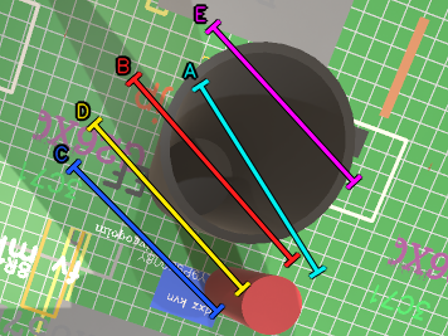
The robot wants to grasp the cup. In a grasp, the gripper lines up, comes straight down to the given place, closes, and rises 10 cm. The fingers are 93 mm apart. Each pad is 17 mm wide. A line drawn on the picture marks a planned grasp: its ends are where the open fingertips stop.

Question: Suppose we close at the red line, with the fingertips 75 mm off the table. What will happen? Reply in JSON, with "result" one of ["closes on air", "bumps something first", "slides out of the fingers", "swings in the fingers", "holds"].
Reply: {"result": "holds"}
